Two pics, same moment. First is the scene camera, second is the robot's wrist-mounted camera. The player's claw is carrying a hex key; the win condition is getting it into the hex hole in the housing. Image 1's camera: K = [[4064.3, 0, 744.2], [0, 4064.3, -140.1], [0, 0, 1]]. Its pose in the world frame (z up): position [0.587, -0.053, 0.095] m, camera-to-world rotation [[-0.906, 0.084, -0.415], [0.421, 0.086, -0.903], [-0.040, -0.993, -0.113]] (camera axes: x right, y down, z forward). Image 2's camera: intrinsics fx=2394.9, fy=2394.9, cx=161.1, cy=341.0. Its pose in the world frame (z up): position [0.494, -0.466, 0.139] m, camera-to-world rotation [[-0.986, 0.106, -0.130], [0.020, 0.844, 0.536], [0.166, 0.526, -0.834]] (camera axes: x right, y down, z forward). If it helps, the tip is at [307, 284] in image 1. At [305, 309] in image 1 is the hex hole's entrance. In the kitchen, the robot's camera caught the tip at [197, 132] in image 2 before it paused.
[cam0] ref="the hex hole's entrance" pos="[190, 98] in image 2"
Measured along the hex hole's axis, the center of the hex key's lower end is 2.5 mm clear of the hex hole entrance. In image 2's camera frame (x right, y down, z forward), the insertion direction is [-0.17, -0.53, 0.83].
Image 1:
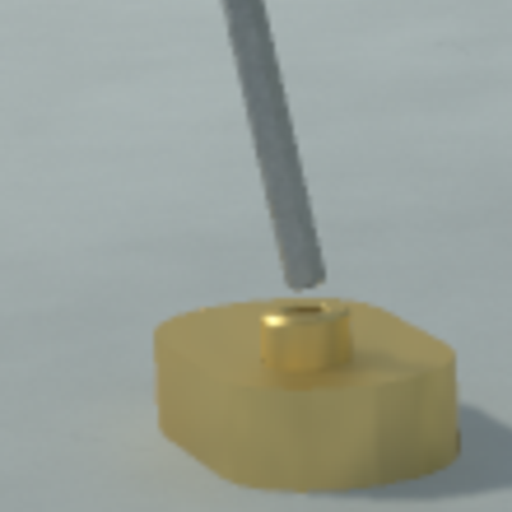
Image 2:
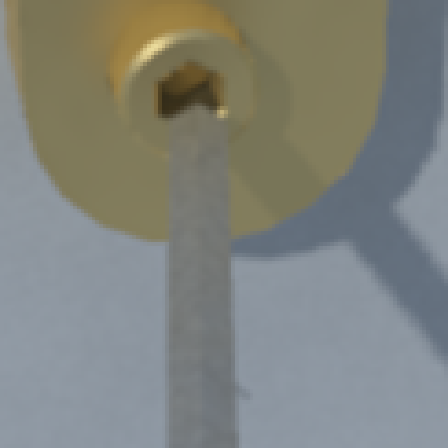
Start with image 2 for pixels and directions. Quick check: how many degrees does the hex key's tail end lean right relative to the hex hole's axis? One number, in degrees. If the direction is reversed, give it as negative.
-9
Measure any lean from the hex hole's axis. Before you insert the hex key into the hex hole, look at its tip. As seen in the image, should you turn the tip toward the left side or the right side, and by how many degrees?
The left side, 9 degrees
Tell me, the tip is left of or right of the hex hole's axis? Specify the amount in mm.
0.3 mm left
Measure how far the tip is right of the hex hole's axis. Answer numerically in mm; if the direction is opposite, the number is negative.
-0.3
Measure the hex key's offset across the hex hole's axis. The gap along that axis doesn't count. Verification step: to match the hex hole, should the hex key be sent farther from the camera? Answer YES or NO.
NO
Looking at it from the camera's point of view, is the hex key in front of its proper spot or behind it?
behind
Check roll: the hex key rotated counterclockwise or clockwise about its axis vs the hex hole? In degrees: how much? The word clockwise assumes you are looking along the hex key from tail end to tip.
0°
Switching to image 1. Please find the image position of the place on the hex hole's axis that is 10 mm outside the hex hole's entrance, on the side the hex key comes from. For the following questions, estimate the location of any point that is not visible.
[299, 202]
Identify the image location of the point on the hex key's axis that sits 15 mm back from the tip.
[271, 127]
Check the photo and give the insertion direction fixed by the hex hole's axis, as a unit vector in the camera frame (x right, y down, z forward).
[0.04, 0.99, 0.11]
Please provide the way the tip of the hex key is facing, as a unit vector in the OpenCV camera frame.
[0.20, 0.96, 0.18]
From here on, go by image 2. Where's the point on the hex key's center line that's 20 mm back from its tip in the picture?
[200, 313]
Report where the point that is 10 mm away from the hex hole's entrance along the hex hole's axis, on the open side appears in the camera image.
[222, 177]
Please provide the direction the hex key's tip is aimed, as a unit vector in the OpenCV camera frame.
[0.01, -0.54, 0.84]
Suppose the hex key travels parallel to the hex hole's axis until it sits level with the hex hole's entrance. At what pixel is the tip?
[190, 112]
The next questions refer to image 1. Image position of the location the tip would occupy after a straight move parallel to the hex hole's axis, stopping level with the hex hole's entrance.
[308, 311]
